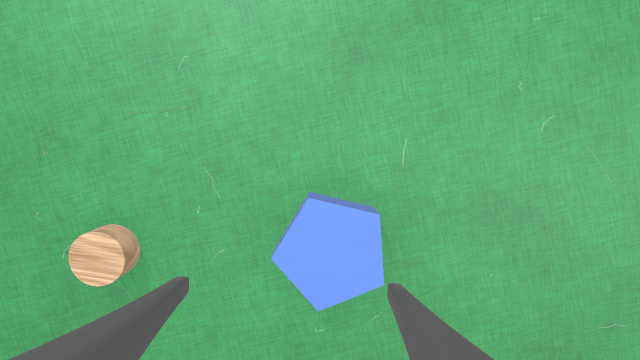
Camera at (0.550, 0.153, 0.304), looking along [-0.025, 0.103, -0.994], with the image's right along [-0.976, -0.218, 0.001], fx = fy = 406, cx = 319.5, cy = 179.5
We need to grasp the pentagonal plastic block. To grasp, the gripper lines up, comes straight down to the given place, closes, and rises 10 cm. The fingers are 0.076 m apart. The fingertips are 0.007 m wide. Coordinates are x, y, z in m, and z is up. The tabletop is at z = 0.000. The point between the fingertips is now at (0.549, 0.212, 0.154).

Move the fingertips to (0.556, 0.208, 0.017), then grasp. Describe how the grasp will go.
A finger hits the pentagonal plastic block on the way in.

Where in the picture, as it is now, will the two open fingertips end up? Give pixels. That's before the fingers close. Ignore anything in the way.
(240, 207) and (346, 211)

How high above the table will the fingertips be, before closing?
0.017 m
